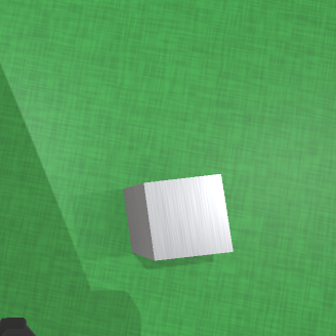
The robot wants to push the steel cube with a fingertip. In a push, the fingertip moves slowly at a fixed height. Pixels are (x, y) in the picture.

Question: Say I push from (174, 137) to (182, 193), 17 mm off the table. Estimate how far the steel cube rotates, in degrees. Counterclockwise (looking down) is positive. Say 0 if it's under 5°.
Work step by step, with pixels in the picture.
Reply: In the picture, it goes mostly down.
The center of mass is at (172, 216).
The push's line passes right of the center of mass.
Pushing down, right of the center of mass, turns it clockwise.
Answer: -6
